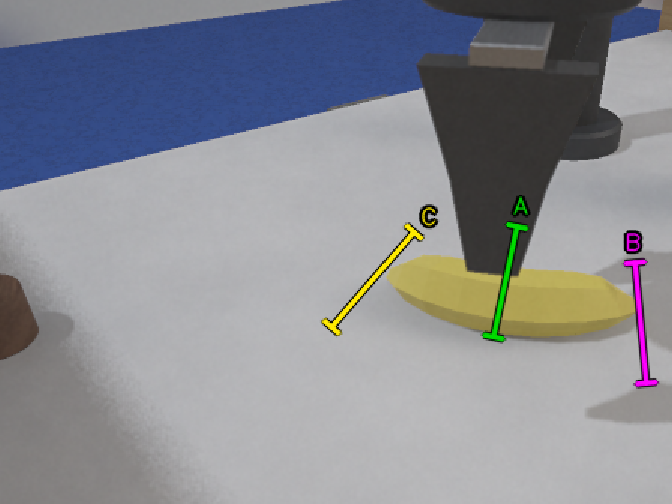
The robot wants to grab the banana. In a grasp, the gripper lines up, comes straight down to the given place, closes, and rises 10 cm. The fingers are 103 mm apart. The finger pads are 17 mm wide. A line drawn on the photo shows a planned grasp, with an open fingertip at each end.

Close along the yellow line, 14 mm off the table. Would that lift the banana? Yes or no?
No
